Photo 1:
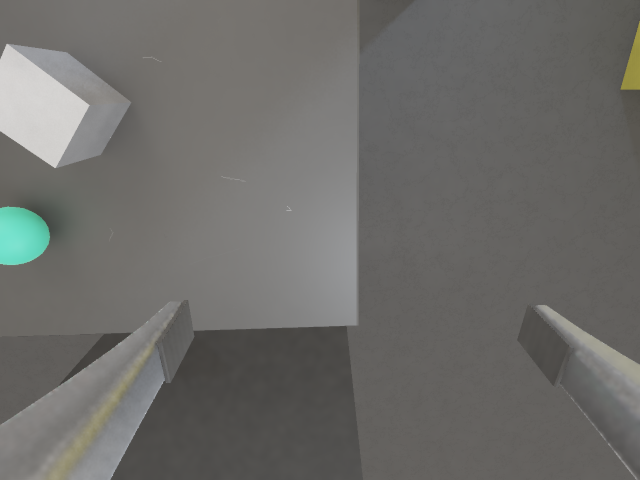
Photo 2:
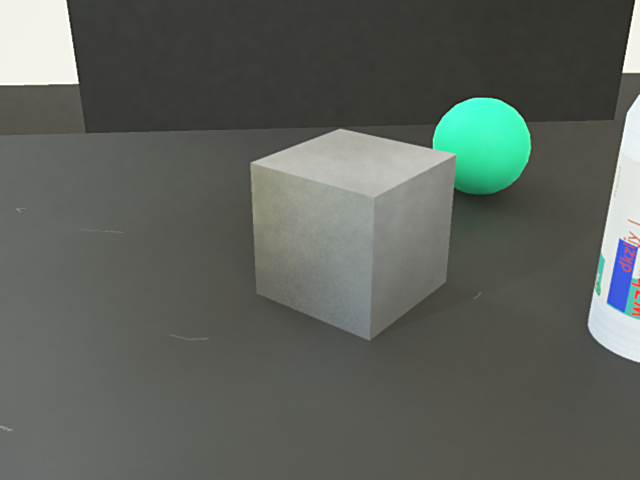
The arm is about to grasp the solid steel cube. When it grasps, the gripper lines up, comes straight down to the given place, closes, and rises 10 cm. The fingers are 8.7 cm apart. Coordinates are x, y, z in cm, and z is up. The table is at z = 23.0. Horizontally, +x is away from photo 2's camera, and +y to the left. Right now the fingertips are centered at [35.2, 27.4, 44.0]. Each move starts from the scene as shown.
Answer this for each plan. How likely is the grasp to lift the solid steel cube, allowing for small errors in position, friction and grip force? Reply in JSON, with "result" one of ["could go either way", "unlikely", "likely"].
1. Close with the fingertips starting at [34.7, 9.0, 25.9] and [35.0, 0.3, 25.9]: {"result": "unlikely"}
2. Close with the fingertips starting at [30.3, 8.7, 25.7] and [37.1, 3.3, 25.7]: {"result": "unlikely"}
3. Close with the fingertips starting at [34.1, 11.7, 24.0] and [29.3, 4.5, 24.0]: {"result": "likely"}
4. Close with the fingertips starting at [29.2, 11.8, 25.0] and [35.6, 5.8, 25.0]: {"result": "likely"}
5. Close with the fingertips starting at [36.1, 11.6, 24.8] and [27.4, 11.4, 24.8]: {"result": "unlikely"}
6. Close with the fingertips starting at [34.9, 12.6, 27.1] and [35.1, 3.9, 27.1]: {"result": "unlikely"}
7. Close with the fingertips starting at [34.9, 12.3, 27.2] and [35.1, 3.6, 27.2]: {"result": "unlikely"}
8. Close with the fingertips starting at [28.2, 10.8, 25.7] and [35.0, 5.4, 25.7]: {"result": "likely"}
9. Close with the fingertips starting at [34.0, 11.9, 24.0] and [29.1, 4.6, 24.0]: {"result": "likely"}
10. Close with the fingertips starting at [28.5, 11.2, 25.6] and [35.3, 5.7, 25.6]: {"result": "likely"}
